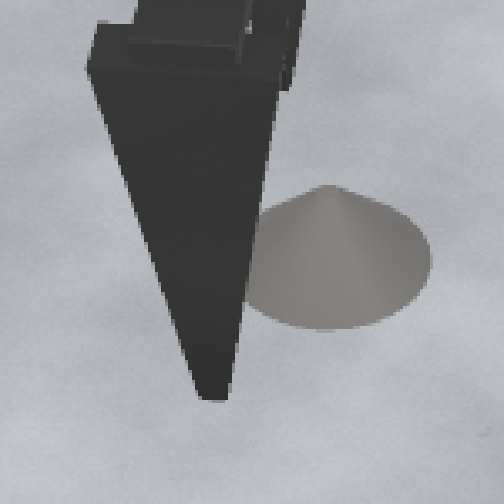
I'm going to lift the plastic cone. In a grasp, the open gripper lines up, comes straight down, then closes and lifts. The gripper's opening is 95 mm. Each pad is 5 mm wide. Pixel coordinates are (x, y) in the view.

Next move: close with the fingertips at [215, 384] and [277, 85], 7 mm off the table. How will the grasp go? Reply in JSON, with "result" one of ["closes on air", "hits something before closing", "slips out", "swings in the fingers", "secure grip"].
{"result": "closes on air"}
